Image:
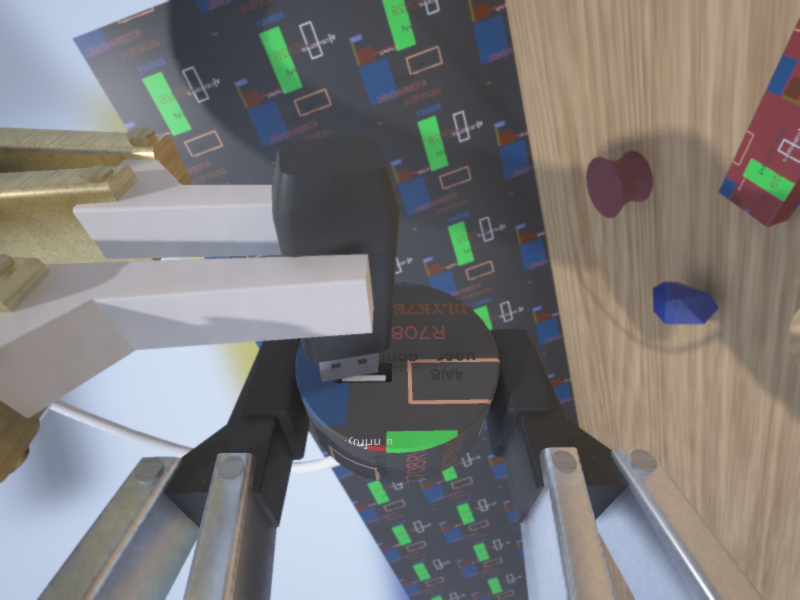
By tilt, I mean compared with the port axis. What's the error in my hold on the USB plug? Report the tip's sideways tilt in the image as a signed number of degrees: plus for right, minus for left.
-3°
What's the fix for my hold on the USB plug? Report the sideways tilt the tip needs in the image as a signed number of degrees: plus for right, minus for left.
3°
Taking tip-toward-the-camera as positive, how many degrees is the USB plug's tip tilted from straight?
-4 degrees
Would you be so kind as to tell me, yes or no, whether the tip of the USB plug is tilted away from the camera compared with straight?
Yes
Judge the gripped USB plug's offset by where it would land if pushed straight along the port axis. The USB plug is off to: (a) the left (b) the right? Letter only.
a
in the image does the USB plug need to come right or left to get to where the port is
right
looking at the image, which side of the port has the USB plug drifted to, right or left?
left
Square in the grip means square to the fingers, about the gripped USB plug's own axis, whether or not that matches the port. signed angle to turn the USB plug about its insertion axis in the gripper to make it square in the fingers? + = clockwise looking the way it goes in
+13°
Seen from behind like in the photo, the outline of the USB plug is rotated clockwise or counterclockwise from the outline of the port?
counterclockwise
